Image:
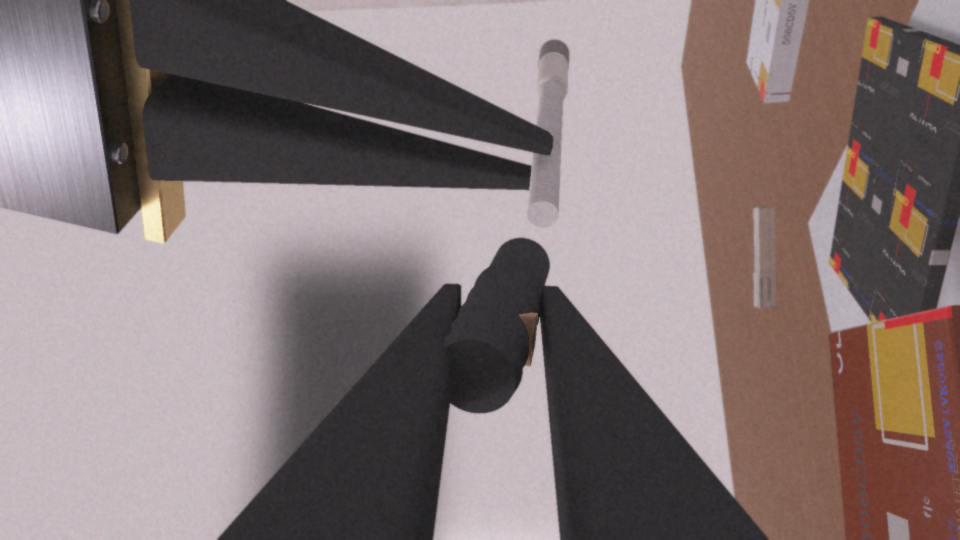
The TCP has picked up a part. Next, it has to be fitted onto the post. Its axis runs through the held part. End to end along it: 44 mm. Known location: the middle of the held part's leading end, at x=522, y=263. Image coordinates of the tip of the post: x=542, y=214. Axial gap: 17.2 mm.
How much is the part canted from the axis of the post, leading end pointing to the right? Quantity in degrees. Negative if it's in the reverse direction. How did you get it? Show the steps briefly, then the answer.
Leading end at x=522, y=263
30 mm back along its center line: x=493, y=331
If it were straight, that would be at x=510, y=377
The difference has a component of 20.3 px to the left
At about 6.25 px/mm, that's 20.3 / 6.25 = 3.2 mm
Its back end leans asin(3.2 / 30) = 6° that way, so its leading end points to the right
Answer: 6
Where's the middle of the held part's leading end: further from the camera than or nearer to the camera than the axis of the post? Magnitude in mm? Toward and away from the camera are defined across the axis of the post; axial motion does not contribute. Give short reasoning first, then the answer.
Leading end at x=522, y=263, post at x=542, y=214
Gap along the axis ≈ 17.2 mm
Pushed straight on, it lands at x=527, y=214
Its miss has a component of 1.1 px further from the camera
Scale that way ≈ 3.86 px/mm
Offset = 1.1 / 3.86 = 0.3 mm
Answer: Further, 0.3 mm
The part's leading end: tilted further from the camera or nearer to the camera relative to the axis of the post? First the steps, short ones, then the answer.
Leading end at x=522, y=263
30 mm back along its center line: x=493, y=331
If it were straight, that would be at x=510, y=377
The difference has a component of 37.0 px nearer to the camera
At about 4.38 px/mm, that's 37.0 / 4.38 = 8.4 mm
Its back end leans asin(8.4 / 30) = 16° that way, so its leading end points further from the camera
Answer: Further
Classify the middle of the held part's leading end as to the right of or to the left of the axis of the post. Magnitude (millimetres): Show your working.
Leading end at x=522, y=263, post at x=542, y=214
Gap along the axis ≈ 17.2 mm
Pushed straight on, it lands at x=527, y=214
Its miss has a component of 15.3 px to the left
Scale that way ≈ 4.66 px/mm
Offset = 15.3 / 4.66 = 3.3 mm
Answer: Left, 3.3 mm
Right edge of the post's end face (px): x=558, y=215
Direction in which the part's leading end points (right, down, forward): [0.21, -0.37, 0.91]
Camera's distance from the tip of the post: 15.1 cm
